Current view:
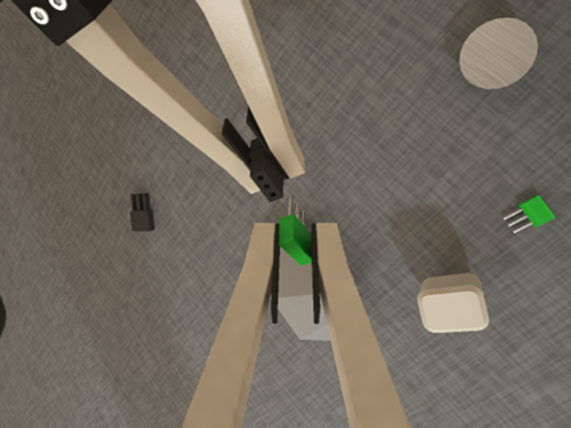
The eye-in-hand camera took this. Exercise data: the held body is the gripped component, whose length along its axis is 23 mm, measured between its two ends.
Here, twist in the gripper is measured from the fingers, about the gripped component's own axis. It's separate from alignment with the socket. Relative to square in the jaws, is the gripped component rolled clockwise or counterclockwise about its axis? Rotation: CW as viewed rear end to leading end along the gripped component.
Counterclockwise

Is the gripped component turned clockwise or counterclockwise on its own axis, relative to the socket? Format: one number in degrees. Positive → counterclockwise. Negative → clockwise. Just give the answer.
3

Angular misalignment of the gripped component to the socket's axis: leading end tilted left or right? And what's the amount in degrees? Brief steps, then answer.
Leading end at (296, 204)
20 mm back along its center line: (297, 246)
If it were straight, that would be at (297, 243)
The difference has a component of 0.0 px left
At about 2.77 px/mm, that's 0.0 / 2.77 = 0.0 mm
Its rear end leans asin(0.0 / 20) = 0° that way
So: 0°

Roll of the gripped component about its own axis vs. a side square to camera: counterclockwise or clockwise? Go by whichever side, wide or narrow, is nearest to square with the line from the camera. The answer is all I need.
Counterclockwise

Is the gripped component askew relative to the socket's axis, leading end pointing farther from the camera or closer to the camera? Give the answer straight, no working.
Closer

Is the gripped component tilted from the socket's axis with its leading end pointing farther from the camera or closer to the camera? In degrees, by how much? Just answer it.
Closer, 4°
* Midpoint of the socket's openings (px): (266, 186)
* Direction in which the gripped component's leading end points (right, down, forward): [0.02, -0.78, 0.62]
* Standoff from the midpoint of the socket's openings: 9.9 mm
